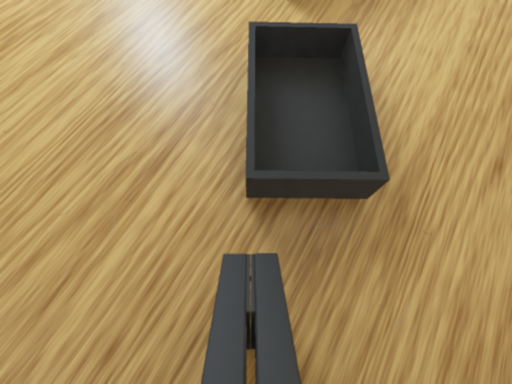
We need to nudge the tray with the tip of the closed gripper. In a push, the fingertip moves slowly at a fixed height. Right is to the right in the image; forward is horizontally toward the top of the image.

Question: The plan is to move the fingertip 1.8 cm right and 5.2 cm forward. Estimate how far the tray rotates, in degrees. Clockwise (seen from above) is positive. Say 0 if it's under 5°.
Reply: 0

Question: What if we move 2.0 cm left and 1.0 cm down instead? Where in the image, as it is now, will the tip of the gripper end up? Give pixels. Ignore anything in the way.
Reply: [207, 274]
